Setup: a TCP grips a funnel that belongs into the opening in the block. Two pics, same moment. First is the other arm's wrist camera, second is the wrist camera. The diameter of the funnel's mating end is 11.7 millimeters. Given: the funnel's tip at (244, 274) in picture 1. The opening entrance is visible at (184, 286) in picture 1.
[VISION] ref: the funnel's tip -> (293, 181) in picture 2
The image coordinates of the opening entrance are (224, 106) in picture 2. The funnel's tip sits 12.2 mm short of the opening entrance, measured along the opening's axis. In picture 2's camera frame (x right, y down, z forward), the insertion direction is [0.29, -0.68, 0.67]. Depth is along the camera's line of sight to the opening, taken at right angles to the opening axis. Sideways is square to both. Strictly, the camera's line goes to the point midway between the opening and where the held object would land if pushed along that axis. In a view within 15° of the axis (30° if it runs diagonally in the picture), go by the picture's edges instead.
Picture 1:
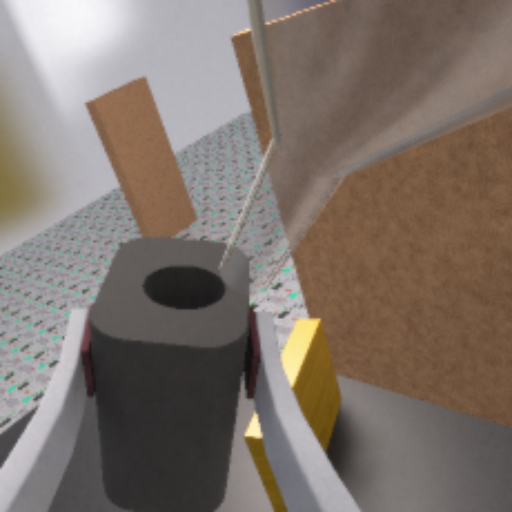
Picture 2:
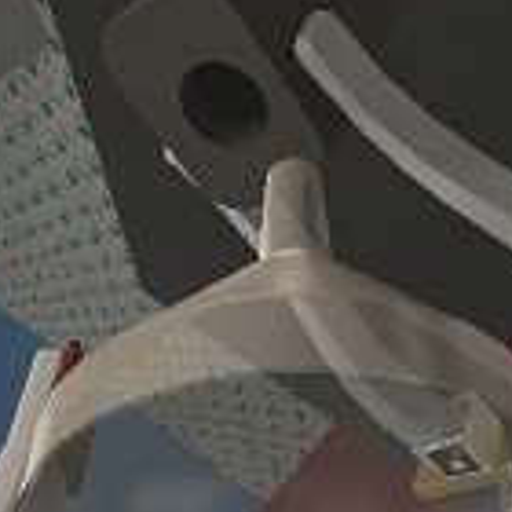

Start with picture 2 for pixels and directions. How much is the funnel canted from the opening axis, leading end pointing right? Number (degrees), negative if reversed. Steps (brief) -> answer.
Leading end at (293, 181)
50 mm back along its center line: (299, 400)
If it were straight, that would be at (172, 385)
The difference has a component of 108.0 px right
At about 7.39 px/mm, that's 108.0 / 7.39 = 14.6 mm
Its rear end leans asin(14.6 / 50) = 17° that way, so its leading end points left
Answer: -17
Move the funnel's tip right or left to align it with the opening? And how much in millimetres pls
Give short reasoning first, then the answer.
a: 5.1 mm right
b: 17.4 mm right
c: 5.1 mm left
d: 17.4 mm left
Leading end at (293, 181), opening at (224, 106)
Gap along the axis ≈ 12.2 mm
Pushed straight in, it lands at (315, 145)
Its miss has a component of 97.0 px right
Scale that way ≈ 5.57 px/mm
Offset = 97.0 / 5.57 = 17.4 mm
Answer: d
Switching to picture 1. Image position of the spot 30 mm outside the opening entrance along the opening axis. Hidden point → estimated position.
(190, 143)
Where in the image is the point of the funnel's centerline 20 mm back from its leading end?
(295, 182)
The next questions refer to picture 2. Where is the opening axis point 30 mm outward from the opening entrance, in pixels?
(152, 199)
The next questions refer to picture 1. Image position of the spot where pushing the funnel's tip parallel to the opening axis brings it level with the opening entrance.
(237, 330)
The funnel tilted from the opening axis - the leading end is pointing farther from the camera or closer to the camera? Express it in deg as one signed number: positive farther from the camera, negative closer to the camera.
12
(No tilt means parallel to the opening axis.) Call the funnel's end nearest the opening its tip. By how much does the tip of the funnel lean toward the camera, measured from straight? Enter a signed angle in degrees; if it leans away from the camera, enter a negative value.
-12°
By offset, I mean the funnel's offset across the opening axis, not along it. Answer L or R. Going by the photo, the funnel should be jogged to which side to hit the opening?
L
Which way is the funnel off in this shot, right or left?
It's off to the right.
